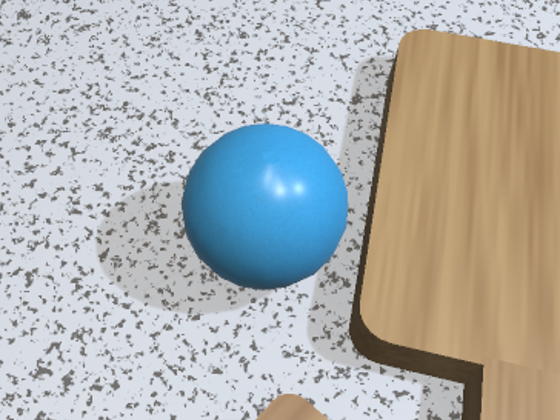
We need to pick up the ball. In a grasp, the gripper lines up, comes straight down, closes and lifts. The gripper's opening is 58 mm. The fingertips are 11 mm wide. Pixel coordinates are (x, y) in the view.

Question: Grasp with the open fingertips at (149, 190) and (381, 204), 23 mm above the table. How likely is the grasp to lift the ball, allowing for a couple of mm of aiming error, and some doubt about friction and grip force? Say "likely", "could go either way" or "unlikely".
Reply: likely
